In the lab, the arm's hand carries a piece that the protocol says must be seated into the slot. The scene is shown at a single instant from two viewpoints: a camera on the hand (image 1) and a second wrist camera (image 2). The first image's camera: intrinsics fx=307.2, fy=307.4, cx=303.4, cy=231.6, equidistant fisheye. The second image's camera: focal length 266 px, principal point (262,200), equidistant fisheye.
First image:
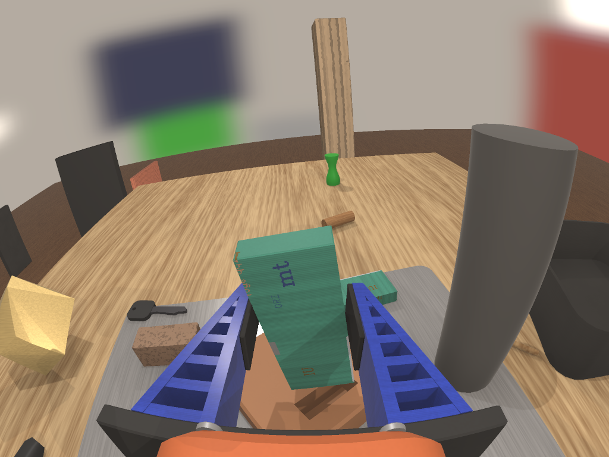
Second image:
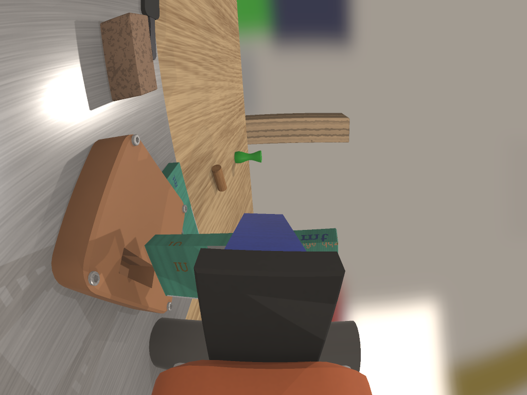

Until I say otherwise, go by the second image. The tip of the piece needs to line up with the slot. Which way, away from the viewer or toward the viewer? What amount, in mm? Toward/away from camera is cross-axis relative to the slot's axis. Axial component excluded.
1 mm toward
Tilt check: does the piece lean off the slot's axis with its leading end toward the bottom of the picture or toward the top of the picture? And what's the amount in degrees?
1° down
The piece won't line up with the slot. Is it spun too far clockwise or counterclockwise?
It's spun 38° too far clockwise.
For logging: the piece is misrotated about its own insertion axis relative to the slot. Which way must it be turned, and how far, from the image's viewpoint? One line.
counterclockwise 38 degrees
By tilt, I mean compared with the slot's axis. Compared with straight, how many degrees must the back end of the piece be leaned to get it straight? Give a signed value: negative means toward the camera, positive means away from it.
+8°
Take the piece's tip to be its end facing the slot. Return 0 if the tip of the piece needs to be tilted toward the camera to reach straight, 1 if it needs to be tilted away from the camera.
0
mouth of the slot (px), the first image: (326,394)
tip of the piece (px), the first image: (322,378)
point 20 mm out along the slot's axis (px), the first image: (325,372)
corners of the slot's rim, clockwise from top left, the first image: (293,404), (342,369), (358,383), (309,420)
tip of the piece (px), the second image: (159,266)
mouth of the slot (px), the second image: (138,269)
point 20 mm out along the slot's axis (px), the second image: (173,273)
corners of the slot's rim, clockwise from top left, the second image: (124,247), (155,267), (151,288), (118,273)
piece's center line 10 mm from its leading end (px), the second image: (176,267)
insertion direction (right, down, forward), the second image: [-0.99, 0.02, 0.11]
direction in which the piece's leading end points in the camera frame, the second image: [-0.97, 0.07, 0.23]
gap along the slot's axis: 12 mm
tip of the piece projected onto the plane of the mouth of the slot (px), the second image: (139,264)
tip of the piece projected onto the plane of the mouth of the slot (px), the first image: (323,390)
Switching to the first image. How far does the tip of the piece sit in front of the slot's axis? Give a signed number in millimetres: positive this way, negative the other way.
-2
